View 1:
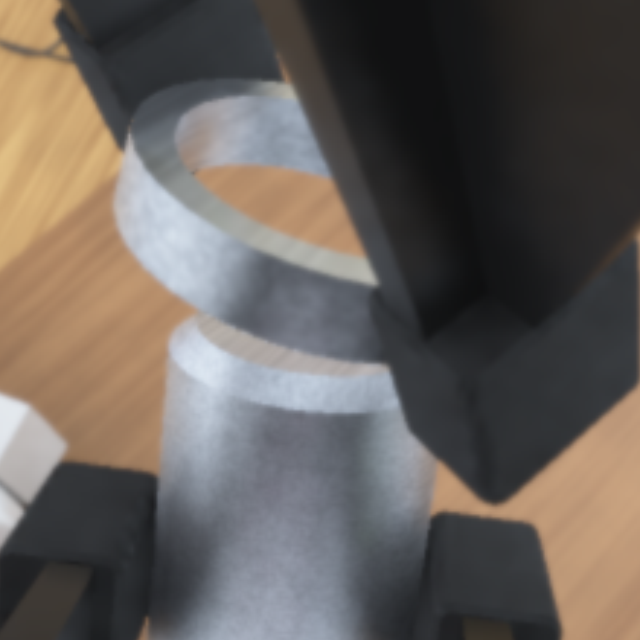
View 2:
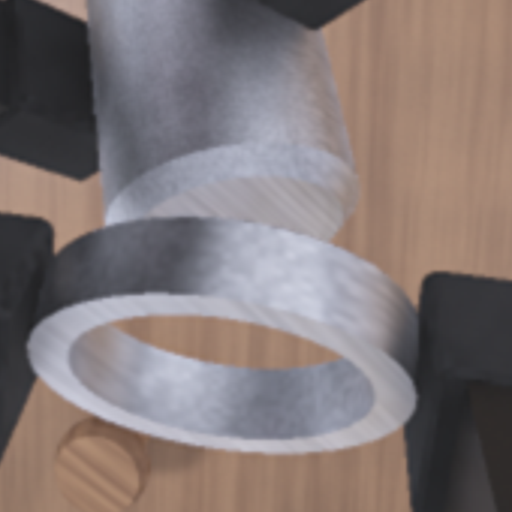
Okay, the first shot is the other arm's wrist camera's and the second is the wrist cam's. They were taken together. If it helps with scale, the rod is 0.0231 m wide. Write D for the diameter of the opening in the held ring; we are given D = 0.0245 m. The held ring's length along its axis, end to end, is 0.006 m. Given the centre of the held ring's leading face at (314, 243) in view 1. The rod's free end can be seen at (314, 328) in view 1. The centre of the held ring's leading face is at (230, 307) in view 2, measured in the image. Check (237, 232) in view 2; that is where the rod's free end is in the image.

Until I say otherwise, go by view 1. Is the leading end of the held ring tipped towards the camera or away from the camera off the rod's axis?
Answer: Away

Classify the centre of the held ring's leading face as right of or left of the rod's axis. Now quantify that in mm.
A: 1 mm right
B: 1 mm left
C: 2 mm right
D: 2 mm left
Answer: B

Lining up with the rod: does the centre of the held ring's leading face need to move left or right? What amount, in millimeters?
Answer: Right, 1 mm

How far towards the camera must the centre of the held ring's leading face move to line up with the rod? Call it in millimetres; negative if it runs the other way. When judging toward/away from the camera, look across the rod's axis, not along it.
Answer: -3

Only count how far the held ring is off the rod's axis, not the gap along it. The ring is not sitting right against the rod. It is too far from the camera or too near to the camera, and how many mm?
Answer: Too near to the camera, by 3 mm.
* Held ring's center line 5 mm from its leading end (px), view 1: (332, 186)
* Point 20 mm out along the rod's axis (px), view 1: (341, 85)
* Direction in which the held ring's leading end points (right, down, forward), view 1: [-0.29, 0.84, 0.45]
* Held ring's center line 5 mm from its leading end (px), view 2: (222, 366)
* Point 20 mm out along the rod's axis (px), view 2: (274, 461)
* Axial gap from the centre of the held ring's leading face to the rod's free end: 8 mm
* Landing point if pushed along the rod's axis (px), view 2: (217, 219)
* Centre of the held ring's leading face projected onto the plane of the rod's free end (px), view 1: (303, 342)

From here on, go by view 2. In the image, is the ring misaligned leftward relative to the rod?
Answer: Yes

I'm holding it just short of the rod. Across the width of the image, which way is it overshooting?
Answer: To the left.
